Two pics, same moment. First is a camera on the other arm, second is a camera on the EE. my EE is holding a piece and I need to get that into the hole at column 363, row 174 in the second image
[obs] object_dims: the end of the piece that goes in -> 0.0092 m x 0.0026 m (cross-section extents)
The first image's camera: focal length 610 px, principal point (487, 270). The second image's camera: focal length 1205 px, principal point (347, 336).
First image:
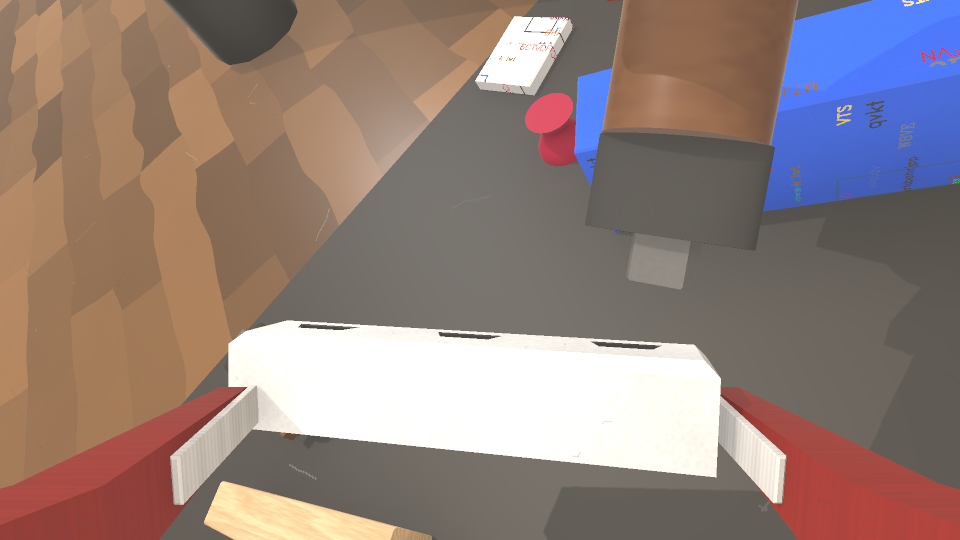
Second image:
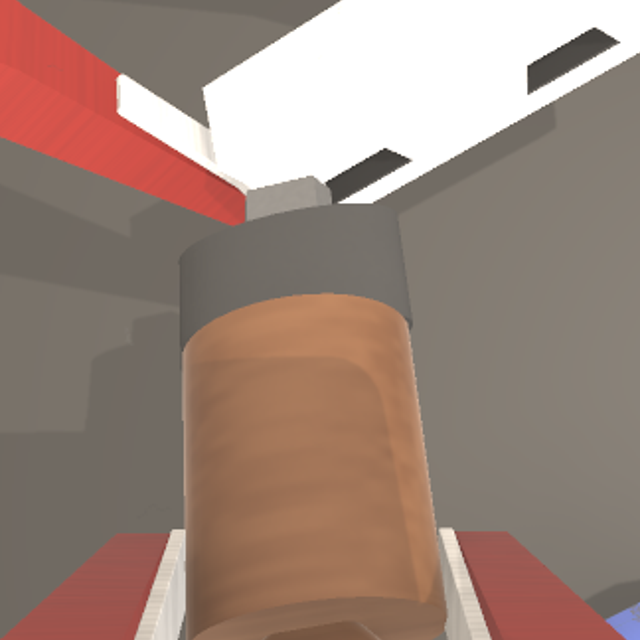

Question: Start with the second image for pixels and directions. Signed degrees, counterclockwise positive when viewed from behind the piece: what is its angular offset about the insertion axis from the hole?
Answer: -16

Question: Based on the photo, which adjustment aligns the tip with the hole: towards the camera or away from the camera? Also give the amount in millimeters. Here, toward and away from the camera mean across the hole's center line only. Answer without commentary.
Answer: Away, 12.5 mm

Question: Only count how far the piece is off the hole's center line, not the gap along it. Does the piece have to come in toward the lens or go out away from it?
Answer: out

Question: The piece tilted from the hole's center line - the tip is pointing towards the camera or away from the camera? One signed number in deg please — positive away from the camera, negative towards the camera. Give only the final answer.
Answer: -3

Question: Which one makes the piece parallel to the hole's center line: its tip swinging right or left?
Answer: Left

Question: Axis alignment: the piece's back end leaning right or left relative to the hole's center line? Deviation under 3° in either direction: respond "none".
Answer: Left

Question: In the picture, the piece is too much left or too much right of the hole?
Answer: Too much left

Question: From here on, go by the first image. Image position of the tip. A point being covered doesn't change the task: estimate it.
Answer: (656, 284)

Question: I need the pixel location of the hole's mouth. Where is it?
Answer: (625, 345)

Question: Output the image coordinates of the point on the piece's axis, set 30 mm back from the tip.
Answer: (697, 55)

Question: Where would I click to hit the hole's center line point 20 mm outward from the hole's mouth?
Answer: (630, 219)

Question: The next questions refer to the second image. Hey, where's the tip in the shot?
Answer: (283, 190)

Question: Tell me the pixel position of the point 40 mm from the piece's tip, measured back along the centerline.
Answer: (311, 558)

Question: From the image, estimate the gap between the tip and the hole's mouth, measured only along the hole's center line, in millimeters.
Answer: 11.1 mm

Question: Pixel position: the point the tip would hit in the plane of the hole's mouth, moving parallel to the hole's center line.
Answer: (266, 116)

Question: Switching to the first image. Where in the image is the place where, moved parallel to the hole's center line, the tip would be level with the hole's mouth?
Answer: (653, 366)

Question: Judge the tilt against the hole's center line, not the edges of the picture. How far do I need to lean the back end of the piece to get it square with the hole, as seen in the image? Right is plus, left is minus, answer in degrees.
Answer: -7°

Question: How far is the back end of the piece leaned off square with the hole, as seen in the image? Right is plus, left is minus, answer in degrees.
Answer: 7°
